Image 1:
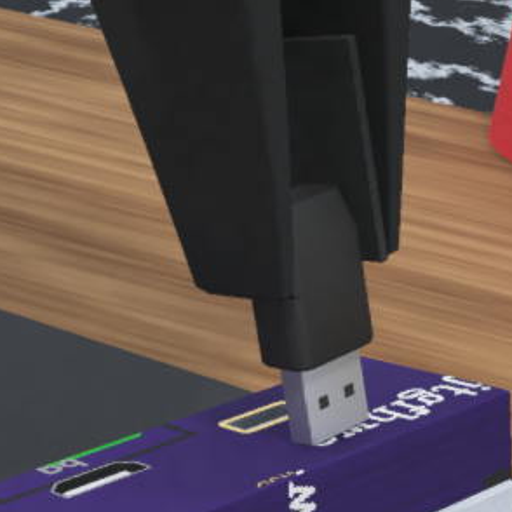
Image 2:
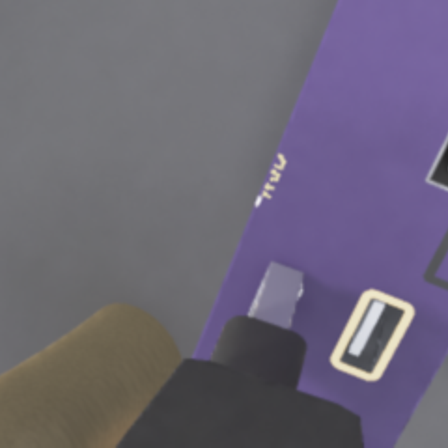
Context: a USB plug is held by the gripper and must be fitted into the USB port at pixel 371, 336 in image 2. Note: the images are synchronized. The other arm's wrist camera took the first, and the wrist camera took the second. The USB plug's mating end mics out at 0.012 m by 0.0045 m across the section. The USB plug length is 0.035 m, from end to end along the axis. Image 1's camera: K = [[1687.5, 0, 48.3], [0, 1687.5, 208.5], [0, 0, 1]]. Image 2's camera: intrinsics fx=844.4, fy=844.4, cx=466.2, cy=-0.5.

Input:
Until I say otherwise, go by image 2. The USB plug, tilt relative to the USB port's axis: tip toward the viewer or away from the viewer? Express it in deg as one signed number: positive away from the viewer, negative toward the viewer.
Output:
+4
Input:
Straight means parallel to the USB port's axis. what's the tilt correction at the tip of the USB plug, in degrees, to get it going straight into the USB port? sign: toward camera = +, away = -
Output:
+4°
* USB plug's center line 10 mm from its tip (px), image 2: [254, 360]
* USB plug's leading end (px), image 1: [330, 430]
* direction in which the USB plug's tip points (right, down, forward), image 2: [0.00, -0.33, 0.94]
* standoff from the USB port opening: 0.7 mm
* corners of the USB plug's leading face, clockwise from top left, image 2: [271, 260], [305, 272], [273, 342], [240, 331]
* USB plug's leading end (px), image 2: [272, 302]
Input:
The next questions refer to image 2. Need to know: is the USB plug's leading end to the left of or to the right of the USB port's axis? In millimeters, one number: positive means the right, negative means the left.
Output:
-13.4
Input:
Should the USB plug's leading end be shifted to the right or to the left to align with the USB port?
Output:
right
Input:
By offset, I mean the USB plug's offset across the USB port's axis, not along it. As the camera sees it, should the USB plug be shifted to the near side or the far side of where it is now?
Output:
the far side
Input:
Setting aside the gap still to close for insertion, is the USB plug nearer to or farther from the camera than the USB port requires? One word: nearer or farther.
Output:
nearer
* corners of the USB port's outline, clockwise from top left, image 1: [224, 424], [282, 403], [305, 409], [246, 431]
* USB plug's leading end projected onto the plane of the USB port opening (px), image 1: [331, 435]
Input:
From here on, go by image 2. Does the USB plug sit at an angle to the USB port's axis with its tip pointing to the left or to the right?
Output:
left
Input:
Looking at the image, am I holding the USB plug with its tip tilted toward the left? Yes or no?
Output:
Yes
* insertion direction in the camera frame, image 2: [0.08, -0.38, 0.92]
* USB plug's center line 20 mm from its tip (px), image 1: [310, 299]
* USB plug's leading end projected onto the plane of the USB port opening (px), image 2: [274, 298]
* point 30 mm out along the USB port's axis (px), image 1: [253, 223]
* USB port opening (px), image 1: [265, 417]
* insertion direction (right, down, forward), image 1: [0.08, 0.98, 0.20]
